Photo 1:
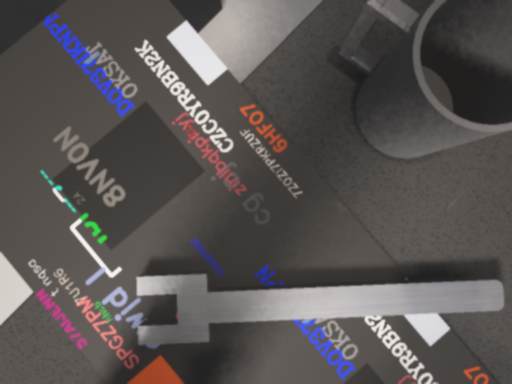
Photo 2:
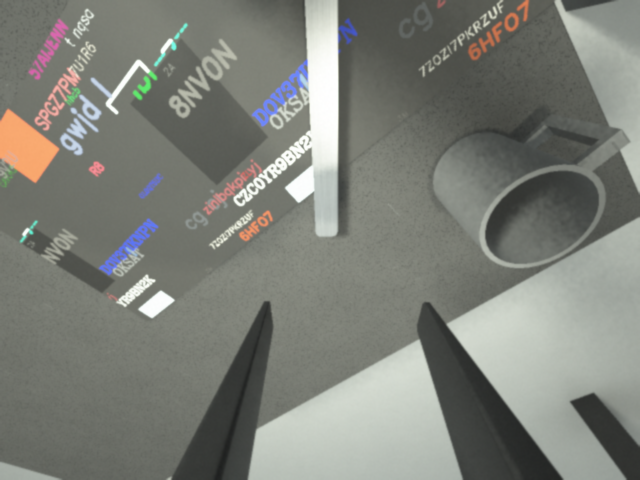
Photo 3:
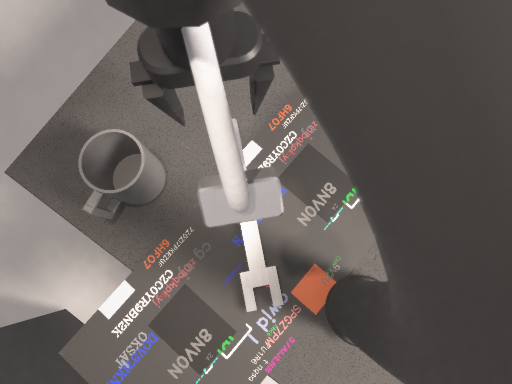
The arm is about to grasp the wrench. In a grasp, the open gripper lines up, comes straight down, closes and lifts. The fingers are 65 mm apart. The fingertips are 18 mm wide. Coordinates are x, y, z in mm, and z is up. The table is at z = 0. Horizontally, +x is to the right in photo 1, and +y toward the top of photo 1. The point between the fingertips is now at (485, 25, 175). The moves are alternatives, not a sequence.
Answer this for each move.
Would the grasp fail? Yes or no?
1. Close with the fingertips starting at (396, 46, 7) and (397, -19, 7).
No
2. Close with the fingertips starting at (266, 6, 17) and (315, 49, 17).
Yes
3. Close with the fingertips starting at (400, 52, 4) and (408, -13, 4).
No
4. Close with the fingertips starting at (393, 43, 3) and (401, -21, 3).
No
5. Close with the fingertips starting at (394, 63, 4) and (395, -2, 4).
No
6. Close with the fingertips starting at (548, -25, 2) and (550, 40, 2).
Yes
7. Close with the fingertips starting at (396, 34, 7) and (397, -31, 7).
No
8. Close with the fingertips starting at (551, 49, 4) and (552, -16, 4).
Yes
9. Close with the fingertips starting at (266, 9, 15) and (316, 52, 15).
Yes
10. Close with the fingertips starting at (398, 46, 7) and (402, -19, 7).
No
